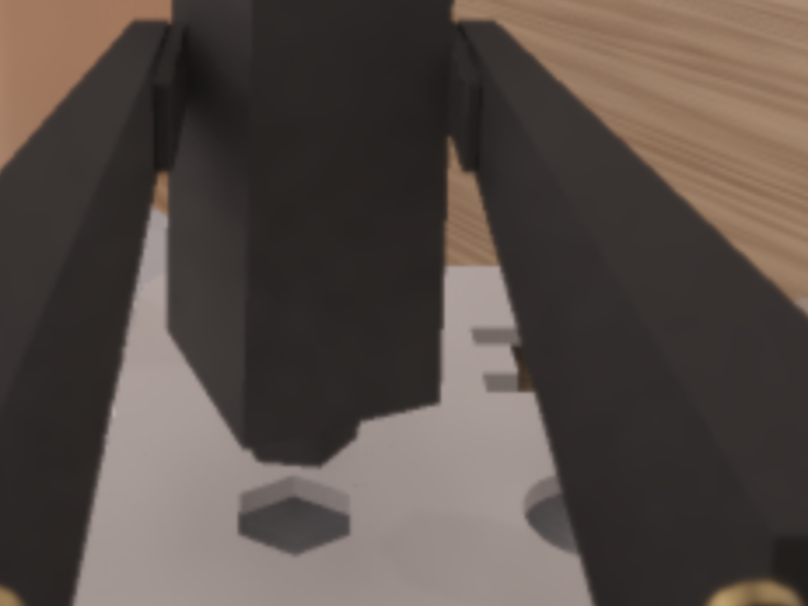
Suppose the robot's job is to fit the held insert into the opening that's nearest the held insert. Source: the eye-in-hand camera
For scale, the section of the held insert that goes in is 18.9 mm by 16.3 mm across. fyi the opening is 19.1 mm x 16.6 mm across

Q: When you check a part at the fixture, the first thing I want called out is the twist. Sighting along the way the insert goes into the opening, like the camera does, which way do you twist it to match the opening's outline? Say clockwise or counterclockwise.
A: clockwise
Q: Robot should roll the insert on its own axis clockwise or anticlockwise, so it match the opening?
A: clockwise
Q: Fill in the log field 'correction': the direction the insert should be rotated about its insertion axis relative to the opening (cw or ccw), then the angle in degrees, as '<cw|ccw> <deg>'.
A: cw 23
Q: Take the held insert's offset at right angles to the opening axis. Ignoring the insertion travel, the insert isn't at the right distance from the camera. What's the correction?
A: Bring it closer to the camera.
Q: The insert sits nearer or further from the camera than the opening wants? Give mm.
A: Further, 3 mm.
